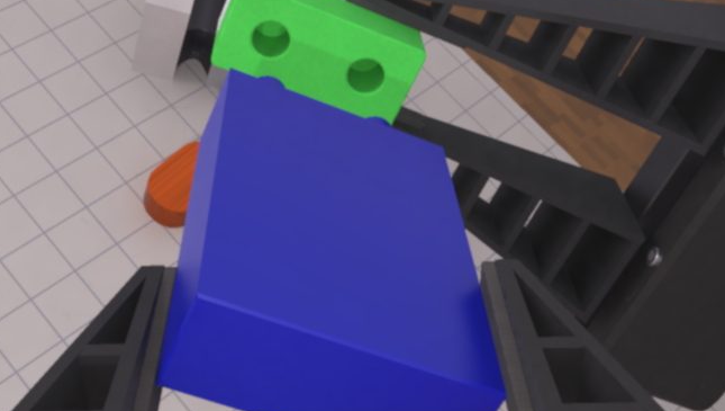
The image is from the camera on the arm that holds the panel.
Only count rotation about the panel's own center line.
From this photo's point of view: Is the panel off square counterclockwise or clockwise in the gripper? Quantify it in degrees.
24 deg clockwise
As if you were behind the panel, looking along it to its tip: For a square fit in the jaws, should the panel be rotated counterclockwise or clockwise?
counterclockwise
